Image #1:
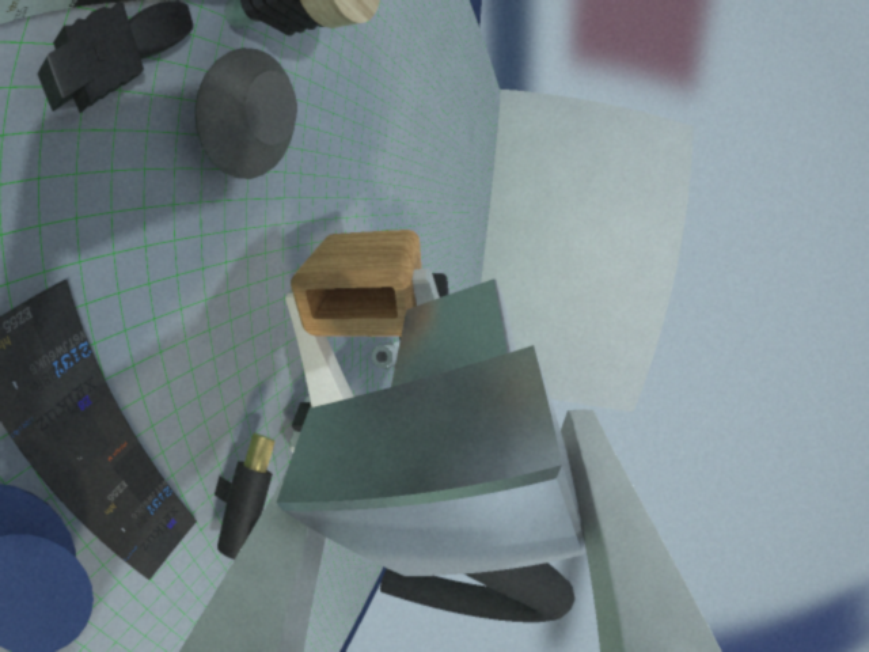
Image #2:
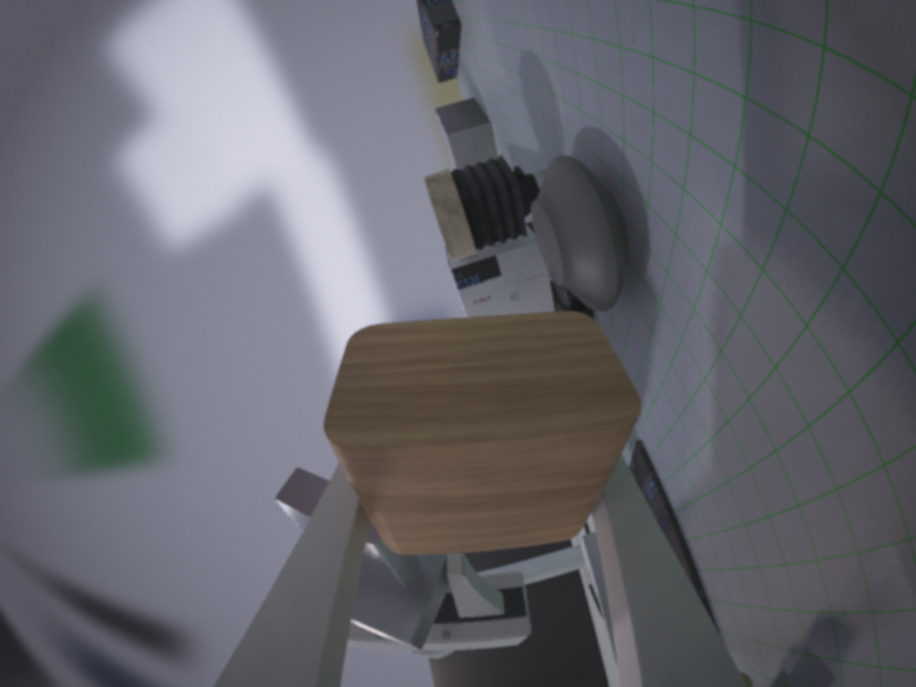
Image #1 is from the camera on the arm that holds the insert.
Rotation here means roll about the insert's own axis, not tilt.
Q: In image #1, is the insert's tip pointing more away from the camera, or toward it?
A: away
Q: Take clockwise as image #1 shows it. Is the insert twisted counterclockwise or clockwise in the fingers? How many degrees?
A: counterclockwise, 22°
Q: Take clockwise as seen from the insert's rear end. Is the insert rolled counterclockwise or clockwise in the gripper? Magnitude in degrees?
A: counterclockwise, 22°
